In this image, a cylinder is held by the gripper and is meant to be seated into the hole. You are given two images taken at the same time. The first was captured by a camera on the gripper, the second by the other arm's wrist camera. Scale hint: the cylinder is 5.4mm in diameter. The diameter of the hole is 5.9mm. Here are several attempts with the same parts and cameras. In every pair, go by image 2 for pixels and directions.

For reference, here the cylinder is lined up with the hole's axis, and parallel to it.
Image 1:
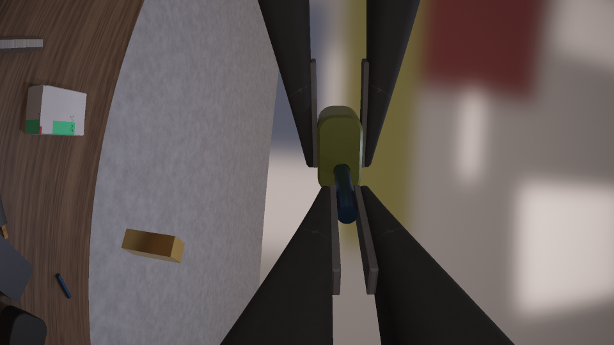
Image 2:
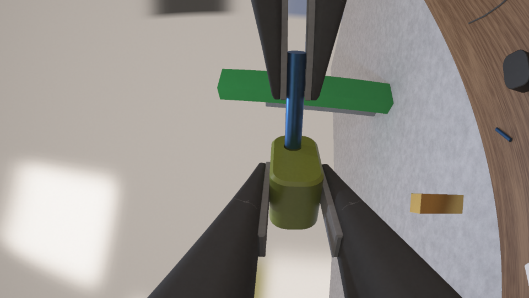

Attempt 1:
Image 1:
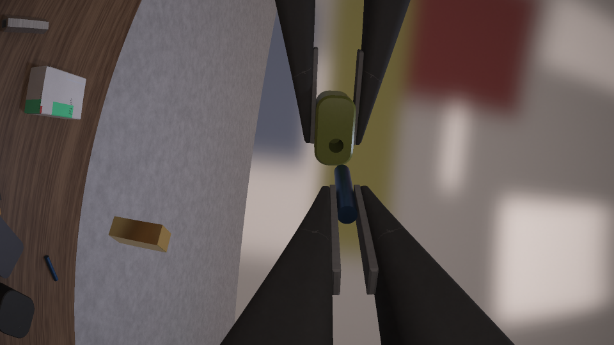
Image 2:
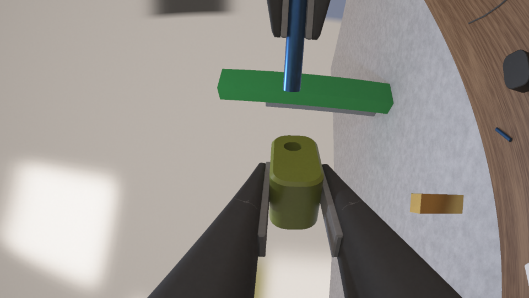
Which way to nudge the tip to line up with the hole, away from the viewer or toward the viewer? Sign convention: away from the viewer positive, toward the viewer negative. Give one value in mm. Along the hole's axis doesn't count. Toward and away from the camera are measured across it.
-4.1
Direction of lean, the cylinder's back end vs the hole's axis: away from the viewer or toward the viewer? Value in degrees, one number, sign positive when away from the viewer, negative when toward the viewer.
1
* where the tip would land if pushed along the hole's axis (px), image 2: (289, 140)

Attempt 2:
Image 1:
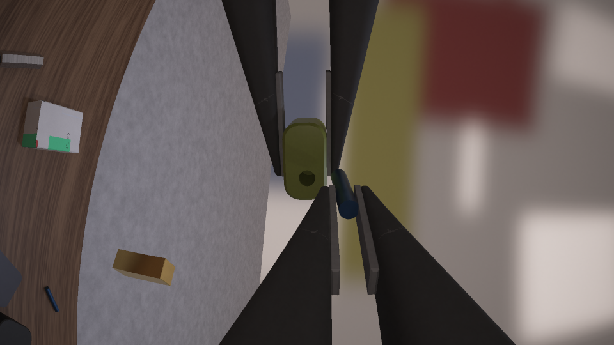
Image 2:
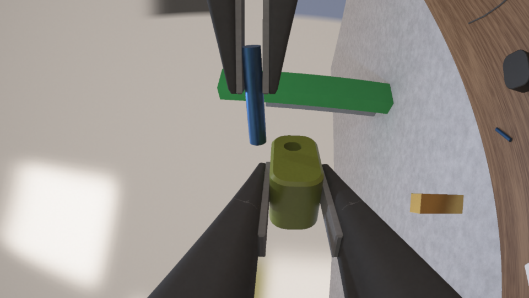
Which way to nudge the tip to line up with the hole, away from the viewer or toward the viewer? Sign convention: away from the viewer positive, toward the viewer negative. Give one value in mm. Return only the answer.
1.2
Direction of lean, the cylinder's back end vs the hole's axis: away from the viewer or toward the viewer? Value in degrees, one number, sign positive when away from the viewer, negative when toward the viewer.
0
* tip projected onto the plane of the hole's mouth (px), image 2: (258, 147)
